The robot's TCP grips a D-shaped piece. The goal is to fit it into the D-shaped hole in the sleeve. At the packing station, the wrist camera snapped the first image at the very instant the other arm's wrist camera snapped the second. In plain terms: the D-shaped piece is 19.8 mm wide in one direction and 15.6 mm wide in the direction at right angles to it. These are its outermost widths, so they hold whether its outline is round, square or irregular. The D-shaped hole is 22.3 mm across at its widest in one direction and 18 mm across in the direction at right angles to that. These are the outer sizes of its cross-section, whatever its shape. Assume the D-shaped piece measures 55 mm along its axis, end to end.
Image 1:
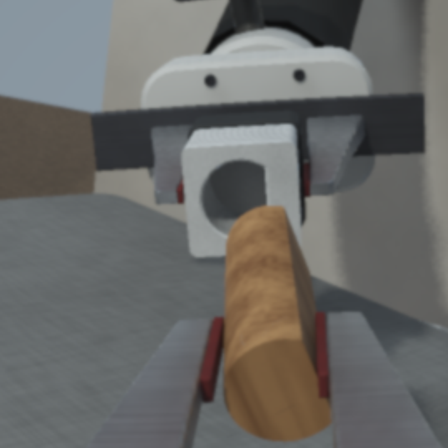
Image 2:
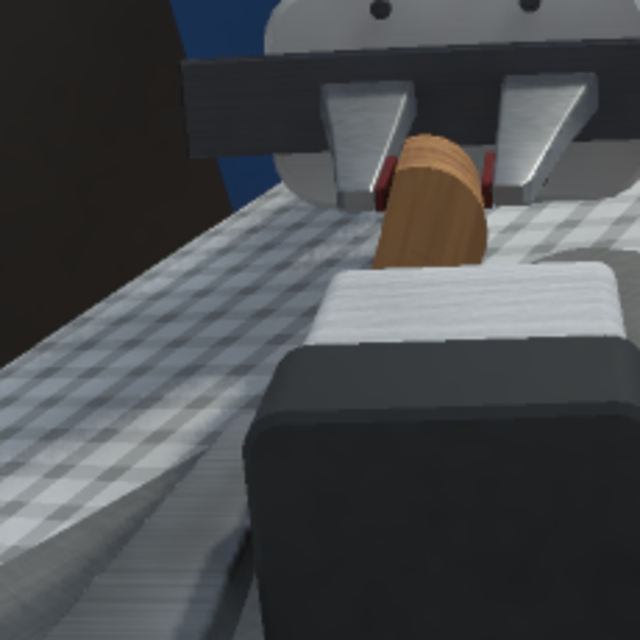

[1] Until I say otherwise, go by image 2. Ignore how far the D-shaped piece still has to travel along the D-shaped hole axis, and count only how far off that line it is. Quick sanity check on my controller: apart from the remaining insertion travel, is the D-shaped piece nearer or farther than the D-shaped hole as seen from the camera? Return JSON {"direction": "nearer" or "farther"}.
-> {"direction": "nearer"}
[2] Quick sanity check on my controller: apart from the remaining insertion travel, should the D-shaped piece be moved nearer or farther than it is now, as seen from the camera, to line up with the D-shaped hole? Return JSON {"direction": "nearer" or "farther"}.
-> {"direction": "farther"}
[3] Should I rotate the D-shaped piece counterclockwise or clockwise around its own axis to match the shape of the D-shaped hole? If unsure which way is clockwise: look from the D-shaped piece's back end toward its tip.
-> Clockwise
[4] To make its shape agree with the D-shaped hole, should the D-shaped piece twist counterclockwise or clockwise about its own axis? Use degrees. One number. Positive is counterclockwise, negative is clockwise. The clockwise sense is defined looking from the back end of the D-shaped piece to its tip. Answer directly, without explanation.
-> -17
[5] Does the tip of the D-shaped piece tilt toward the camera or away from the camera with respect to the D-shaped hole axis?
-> Toward
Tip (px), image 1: [272, 248]
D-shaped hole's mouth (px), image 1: [241, 200]
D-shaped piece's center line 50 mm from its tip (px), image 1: [283, 375]
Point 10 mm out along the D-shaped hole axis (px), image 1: [239, 210]
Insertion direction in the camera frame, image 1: [0.05, -0.31, 0.95]
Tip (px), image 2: [419, 234]
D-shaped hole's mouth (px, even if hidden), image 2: [477, 401]
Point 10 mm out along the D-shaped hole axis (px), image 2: [480, 369]
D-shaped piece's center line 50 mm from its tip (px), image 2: [425, 193]
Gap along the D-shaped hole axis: 56.3 mm
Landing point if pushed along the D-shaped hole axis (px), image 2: [383, 371]
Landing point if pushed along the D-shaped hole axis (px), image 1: [278, 184]
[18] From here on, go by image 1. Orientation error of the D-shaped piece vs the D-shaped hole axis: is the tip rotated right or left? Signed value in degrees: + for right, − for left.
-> -4
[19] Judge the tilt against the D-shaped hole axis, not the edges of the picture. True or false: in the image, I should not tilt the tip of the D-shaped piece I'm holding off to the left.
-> True
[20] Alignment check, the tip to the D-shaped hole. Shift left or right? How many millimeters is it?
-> Left, 9.8 mm
